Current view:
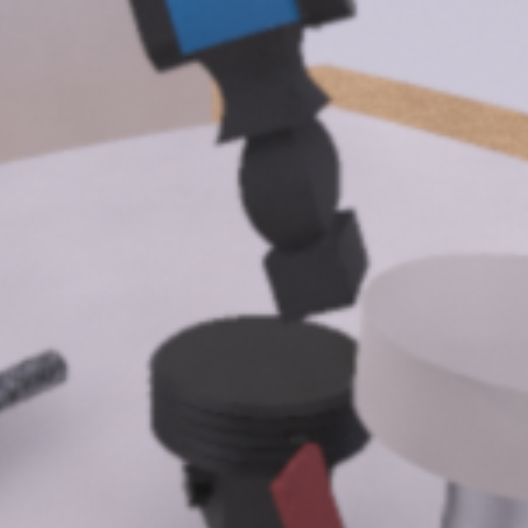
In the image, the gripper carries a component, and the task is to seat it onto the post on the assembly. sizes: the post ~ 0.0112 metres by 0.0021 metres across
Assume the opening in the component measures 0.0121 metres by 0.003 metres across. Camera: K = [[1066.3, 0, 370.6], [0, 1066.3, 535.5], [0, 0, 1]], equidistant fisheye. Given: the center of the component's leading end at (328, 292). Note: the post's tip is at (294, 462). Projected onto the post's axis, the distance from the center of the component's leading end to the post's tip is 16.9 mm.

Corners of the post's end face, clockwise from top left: (305, 444), (313, 443), (282, 481), (273, 482)
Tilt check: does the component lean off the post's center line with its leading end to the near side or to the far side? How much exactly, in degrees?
2° to the far side
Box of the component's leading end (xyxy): [280, 263, 371, 325]
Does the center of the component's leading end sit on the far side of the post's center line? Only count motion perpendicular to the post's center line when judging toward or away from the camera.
Yes
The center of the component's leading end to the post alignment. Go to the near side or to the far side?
Near side
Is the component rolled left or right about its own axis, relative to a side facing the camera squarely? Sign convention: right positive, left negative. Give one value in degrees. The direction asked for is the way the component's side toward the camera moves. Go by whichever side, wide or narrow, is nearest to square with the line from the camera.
-12
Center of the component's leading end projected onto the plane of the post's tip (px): (364, 412)
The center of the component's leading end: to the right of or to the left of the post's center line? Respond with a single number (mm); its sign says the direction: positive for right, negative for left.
10.4
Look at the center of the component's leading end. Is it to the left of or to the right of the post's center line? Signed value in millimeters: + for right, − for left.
10.4
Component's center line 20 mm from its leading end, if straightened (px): (282, 141)
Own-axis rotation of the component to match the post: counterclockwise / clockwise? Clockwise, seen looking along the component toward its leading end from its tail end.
Clockwise
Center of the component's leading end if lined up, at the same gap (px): (251, 335)
